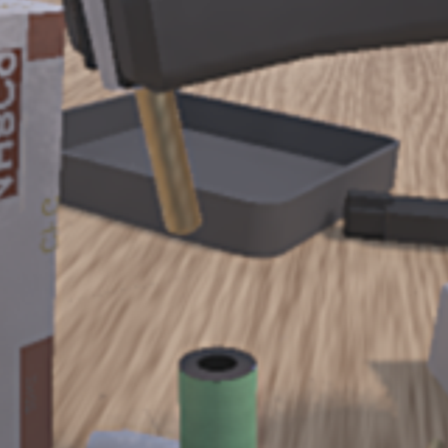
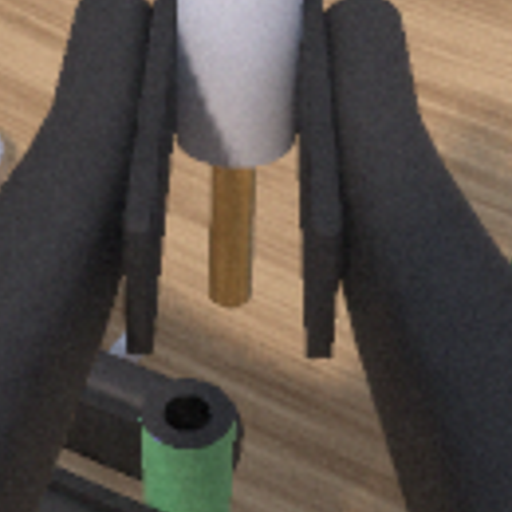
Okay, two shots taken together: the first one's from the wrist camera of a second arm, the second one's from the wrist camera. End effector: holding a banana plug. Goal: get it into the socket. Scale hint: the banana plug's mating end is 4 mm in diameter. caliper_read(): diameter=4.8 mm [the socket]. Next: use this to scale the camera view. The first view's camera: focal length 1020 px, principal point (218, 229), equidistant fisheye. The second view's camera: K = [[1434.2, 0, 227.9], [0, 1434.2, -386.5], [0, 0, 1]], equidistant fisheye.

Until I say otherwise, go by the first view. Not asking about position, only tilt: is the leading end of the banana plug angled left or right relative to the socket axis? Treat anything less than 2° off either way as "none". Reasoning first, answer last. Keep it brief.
Leading end at (184, 229)
10 mm back along its center line: (166, 145)
If it were straight, that would be at (183, 142)
The difference has a component of 16.9 px left
At about 9.23 px/mm, that's 16.9 / 9.23 = 1.8 mm
Its rear end leans asin(1.8 / 10) = 10° that way, so its leading end points right
=> Right
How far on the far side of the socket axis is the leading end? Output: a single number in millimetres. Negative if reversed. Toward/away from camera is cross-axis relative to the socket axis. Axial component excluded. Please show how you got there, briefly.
The first view: leading end at (184, 229), socket at (217, 363)
The second view: leading end at (229, 299), socket at (187, 413)
Let g be the gap along the axis, d the offset away from the first view's camera, and s the offset to the right in the first view
s ≈ -3.4 mm
In the first view it looks 14.9 mm out along the axis: 0.9 g + 0.44 d + 0.01 s = 14.9
In the second view it looks 3.9 mm across the axis (right is positive): 0.91 d - 0.41 s = 3.9
Solving: g = 15.2 mm, d = 2.8 mm
=> 2.8
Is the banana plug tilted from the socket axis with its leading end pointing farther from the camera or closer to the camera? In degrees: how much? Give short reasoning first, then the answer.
If it were straight, the banana plug would be seen about 71° from end-on
It's seen about 68° from end-on
Its rear end leans 71 - 68 = 3° closer to the camera, so its leading end points farther from the camera
=> 3° farther
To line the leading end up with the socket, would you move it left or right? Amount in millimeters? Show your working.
Leading end at (184, 229), socket at (217, 363)
Gap along the axis ≈ 15.3 mm
Pushed straight in, it lands at (187, 353)
Its miss has a component of 29.7 px left
Scale that way ≈ 8.65 px/mm
Offset = 29.7 / 8.65 = 3.4 mm
=> 3.4 mm right
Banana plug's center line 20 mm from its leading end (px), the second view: (235, 117)
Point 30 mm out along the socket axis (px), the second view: (187, 204)
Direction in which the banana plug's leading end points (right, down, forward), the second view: [-0.03, 0.98, 0.17]
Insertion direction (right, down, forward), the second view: [-0.02, 0.93, 0.36]
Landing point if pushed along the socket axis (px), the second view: (226, 397)
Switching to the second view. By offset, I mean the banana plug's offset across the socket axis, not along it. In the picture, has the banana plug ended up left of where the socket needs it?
No
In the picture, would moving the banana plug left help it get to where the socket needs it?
Yes
